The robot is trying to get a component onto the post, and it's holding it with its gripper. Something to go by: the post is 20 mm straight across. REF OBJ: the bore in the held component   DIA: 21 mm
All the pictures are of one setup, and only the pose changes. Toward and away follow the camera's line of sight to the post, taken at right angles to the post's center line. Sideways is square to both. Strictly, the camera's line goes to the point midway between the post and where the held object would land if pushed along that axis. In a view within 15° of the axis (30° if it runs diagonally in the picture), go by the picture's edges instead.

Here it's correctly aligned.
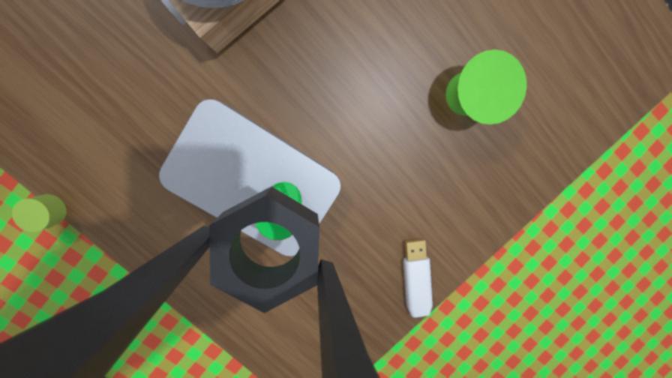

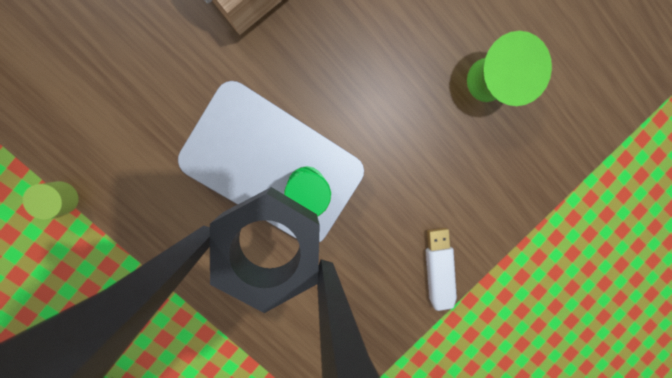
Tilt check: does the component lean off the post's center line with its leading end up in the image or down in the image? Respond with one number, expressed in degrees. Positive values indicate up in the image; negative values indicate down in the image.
0
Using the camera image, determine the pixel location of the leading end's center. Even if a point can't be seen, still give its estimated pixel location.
(270, 239)
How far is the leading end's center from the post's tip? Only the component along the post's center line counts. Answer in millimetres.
Hard to tell from nearly end-on: probably 16 to 31 mm. A side view would settle it.

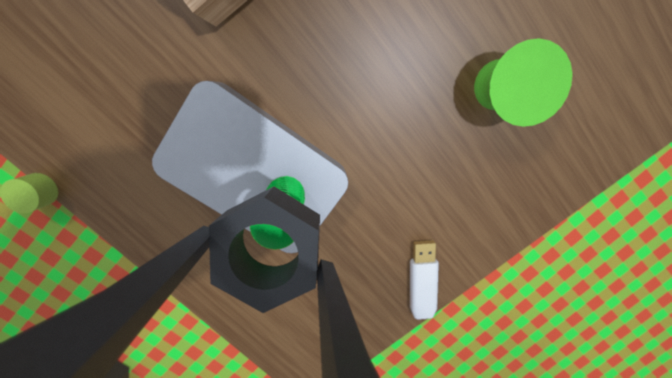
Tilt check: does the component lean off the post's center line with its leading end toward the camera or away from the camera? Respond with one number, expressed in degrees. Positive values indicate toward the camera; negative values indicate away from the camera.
-4
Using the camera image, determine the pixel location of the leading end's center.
(273, 237)
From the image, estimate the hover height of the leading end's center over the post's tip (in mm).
12.3 mm

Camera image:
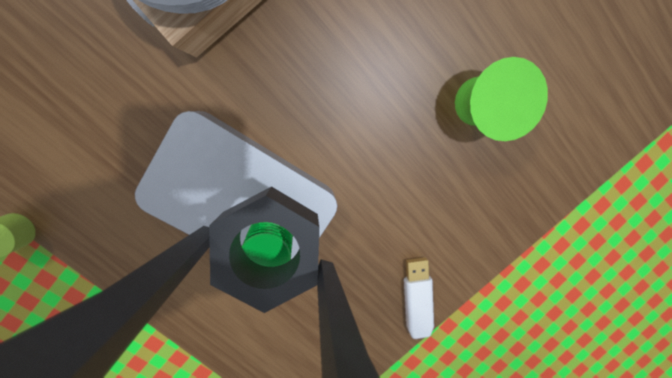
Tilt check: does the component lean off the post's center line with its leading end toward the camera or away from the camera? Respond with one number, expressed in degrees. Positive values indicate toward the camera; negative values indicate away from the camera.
-4
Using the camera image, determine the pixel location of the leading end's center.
(270, 238)
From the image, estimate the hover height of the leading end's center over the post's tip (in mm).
7.1 mm
